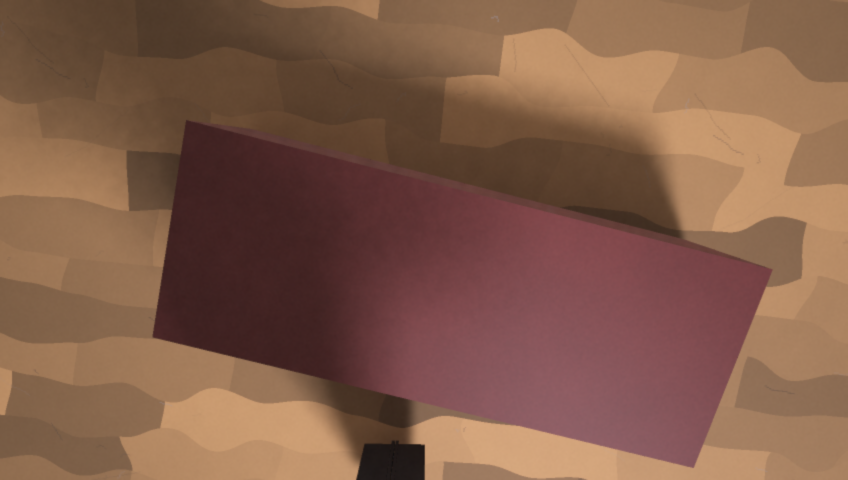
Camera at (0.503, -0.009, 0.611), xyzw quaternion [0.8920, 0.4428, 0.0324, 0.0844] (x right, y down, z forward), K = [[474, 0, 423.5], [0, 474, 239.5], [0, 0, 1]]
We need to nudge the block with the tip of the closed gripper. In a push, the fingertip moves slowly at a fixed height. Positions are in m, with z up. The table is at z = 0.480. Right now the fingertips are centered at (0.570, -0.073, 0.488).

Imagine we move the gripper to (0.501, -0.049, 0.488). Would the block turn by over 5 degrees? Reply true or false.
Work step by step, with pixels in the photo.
The push goes from (395, 475) to (305, 238).
In the photo, it goes mostly up.
The center of mass is at (451, 282). Projected to the push's height, it's at (450, 273).
The push's line passes left of the center of mass.
Pushing up, left of the center of mass, turns it clockwise.
Answer: true
